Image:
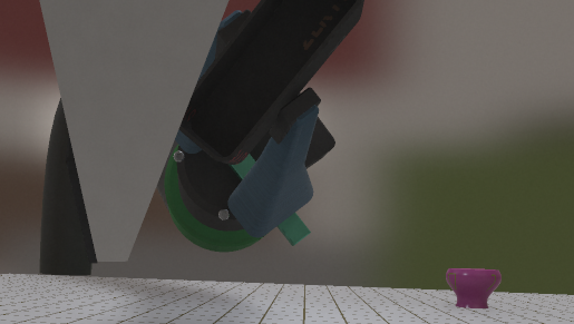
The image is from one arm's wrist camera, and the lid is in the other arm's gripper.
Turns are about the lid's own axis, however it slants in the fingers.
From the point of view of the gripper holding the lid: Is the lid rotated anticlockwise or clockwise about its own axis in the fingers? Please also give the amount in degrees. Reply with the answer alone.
Clockwise, 12 degrees

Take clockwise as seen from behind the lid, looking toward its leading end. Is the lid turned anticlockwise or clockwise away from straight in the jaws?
Clockwise

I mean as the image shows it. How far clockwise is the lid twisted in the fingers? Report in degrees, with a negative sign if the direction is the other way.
-12

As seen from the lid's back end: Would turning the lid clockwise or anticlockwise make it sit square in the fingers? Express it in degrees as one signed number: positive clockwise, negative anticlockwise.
-12
